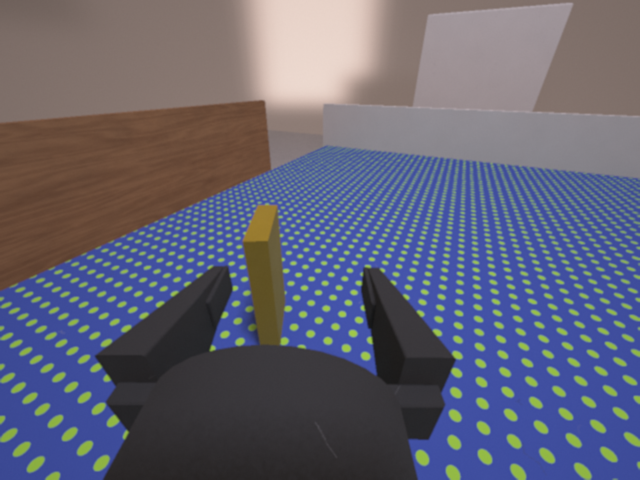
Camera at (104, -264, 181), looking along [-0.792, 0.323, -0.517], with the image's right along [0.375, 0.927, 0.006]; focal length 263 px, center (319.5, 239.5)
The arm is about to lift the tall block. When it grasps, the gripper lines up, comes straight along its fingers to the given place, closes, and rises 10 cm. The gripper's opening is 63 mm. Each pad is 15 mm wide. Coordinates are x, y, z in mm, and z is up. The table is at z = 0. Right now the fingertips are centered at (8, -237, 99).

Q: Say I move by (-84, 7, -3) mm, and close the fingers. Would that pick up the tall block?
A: Yes.

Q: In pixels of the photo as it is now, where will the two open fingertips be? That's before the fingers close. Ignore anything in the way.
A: (229, 211) and (313, 212)
